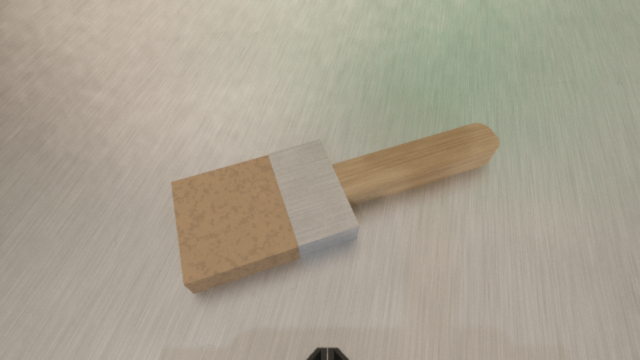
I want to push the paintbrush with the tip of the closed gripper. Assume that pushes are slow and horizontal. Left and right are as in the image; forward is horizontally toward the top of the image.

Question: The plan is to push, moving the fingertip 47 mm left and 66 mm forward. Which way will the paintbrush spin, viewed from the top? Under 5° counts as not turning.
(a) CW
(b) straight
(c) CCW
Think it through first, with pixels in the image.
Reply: The push goes from [327, 356] to [220, 191].
In the image, it goes mostly up.
The center of mass is at [319, 192].
The push's line passes left of the center of mass.
Pushing up, left of the center of mass, turns it clockwise.
Answer: a
